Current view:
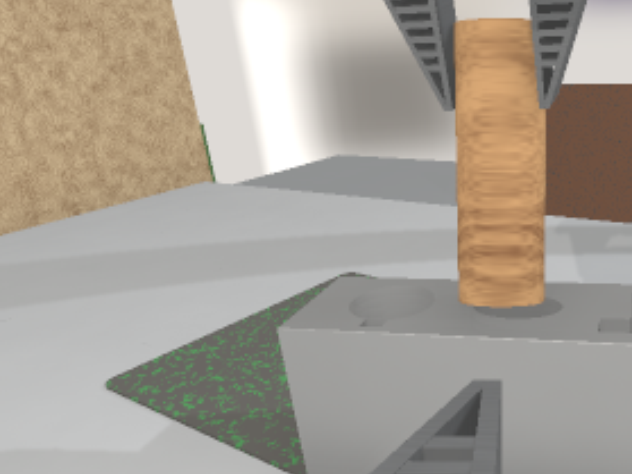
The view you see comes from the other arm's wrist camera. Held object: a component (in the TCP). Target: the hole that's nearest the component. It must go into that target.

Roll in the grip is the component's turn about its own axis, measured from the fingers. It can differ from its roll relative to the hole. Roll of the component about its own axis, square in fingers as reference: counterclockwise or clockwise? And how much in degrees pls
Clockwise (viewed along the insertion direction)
Counterclockwise, 16 degrees
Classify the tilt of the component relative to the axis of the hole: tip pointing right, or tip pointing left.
Left
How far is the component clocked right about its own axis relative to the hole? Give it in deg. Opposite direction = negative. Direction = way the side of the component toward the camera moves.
12
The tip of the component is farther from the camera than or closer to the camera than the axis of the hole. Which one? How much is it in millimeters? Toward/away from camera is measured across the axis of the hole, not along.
Can't tell exactly from this view: somewhere between 3.0 mm closer and 7.0 mm farther. A closer look or another angle would help.
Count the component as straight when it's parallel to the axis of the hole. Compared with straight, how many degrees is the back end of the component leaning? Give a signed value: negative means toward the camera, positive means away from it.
+10°
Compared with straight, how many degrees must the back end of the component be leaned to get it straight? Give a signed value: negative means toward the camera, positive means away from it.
-10°
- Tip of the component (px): (501, 300)
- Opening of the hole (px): (517, 306)
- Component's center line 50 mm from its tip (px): (501, 183)
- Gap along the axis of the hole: 2.4 mm
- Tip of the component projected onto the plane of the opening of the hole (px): (501, 305)
